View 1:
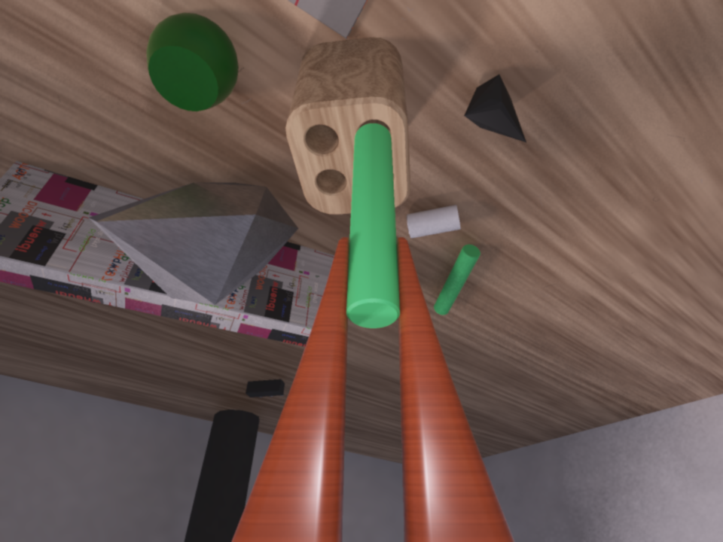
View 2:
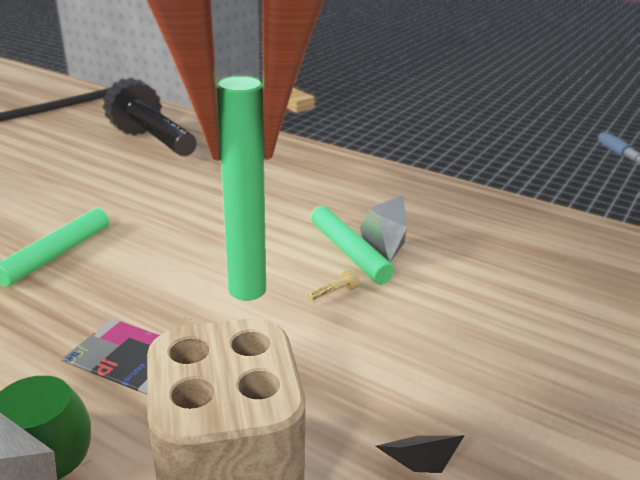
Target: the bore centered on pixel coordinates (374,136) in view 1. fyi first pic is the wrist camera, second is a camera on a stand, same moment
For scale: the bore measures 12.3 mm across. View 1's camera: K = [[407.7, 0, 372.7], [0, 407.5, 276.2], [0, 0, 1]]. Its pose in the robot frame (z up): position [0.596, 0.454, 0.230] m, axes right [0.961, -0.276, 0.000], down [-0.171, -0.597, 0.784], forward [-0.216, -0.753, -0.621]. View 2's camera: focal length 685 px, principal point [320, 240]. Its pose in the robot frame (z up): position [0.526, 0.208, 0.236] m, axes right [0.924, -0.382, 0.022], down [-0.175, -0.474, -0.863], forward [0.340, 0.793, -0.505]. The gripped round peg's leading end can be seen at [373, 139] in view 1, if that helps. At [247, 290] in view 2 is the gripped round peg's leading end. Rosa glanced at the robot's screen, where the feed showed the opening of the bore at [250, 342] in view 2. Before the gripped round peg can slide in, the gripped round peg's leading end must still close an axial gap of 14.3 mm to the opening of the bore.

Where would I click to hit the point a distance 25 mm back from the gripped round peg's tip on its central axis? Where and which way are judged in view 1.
[373, 190]
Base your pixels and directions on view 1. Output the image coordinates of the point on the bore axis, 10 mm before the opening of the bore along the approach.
[374, 152]
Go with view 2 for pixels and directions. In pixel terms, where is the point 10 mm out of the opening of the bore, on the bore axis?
[249, 316]
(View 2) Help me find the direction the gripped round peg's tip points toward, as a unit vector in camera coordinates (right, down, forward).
[-0.02, 0.85, 0.52]
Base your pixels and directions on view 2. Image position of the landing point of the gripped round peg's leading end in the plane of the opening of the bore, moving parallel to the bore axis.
[248, 326]
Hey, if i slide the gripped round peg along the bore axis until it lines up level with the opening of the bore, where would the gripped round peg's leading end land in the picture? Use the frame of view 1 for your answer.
[373, 115]
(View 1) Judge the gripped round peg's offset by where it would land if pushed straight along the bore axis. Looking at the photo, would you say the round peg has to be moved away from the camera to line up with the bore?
Yes
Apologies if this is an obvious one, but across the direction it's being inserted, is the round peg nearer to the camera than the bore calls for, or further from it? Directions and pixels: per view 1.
nearer
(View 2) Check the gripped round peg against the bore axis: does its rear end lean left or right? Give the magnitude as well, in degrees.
0°
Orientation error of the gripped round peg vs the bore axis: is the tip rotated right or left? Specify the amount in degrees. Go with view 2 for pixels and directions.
0°
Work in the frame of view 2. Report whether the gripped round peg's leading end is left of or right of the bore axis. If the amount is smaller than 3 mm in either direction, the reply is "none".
none
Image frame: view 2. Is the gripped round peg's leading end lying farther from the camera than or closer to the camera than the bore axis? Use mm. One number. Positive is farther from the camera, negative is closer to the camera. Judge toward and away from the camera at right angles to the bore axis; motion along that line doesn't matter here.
+8.0
